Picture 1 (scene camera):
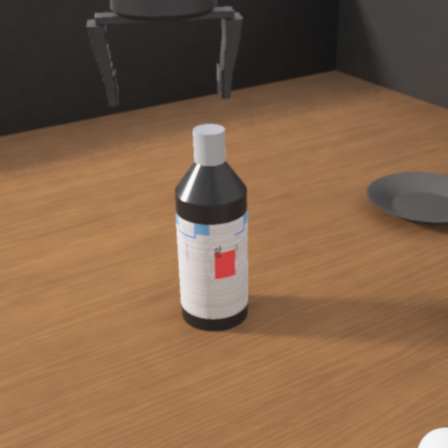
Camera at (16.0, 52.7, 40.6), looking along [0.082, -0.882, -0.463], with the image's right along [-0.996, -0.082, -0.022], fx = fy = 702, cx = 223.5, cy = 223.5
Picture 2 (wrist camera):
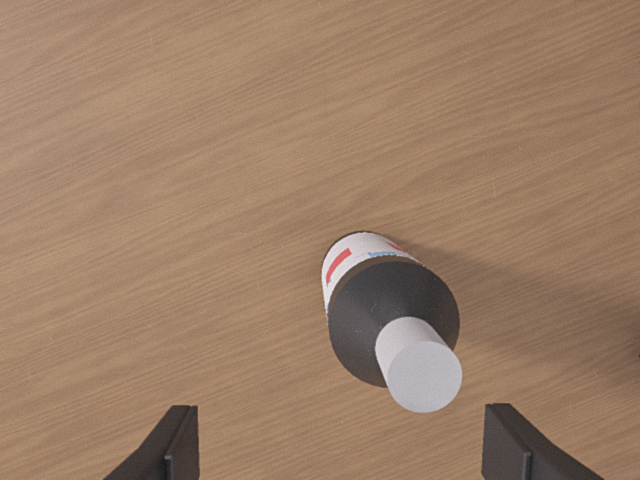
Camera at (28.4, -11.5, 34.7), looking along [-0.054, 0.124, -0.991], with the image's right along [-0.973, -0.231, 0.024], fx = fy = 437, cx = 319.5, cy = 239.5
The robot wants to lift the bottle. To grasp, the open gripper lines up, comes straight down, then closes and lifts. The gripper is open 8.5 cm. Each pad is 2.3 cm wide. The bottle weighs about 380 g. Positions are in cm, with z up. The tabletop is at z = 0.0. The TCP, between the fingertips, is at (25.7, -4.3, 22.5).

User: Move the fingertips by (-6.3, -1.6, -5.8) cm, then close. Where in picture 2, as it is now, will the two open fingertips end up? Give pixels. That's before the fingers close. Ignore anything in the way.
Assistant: (383, 356) and (577, 356)

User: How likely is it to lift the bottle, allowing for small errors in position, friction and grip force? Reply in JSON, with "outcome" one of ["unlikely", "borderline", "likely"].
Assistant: {"outcome": "unlikely"}
